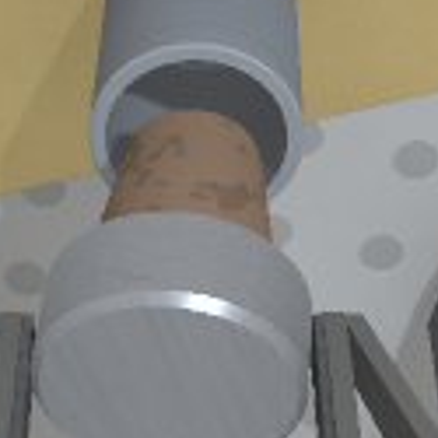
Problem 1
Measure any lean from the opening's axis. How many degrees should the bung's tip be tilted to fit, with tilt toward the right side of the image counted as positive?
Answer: -3°

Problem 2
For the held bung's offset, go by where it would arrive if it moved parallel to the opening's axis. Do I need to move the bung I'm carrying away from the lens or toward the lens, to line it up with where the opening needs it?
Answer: I need to move it toward the lens.

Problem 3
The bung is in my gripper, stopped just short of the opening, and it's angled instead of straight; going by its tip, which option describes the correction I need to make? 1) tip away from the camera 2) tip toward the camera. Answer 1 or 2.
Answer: 1
